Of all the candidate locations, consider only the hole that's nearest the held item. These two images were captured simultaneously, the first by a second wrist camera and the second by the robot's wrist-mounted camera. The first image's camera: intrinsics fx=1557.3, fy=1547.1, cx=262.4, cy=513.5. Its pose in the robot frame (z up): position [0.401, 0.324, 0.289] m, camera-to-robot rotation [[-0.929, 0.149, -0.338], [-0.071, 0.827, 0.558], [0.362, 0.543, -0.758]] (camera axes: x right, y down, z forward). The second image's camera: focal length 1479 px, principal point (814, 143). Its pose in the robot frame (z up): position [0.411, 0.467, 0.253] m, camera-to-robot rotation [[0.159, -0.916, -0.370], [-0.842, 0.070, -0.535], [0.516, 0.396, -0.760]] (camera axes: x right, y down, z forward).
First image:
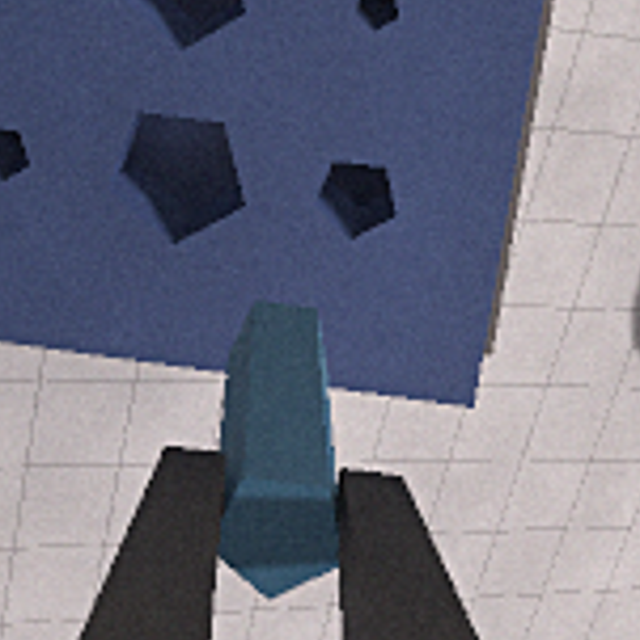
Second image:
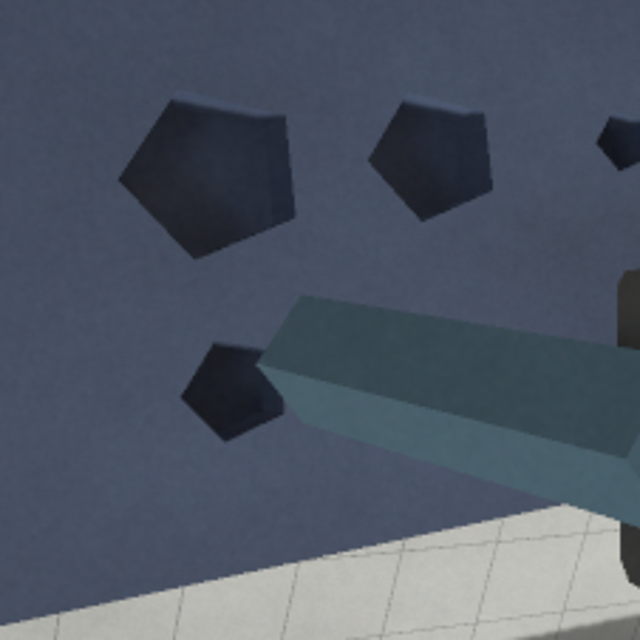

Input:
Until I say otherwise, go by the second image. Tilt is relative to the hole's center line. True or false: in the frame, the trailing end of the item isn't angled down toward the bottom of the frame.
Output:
False
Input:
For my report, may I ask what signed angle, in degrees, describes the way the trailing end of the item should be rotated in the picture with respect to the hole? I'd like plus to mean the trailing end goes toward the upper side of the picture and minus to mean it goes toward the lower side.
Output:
+6°
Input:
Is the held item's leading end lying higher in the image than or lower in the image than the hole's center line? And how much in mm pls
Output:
4.6 mm higher
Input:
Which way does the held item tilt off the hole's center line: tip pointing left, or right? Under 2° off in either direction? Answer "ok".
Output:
left
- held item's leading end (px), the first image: (280, 345)
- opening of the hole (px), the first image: (356, 198)
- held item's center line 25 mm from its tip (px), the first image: (279, 402)
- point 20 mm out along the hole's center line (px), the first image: (342, 245)
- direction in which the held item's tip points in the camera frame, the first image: [0.01, -0.39, 0.92]
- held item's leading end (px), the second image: (322, 356)
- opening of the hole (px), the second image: (237, 389)
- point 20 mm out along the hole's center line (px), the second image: (267, 391)
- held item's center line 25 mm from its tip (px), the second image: (434, 382)
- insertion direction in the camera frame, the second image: [-0.53, 0.12, 0.84]
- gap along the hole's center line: 55.0 mm
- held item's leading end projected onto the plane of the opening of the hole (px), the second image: (227, 356)
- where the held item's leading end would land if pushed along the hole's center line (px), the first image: (327, 199)
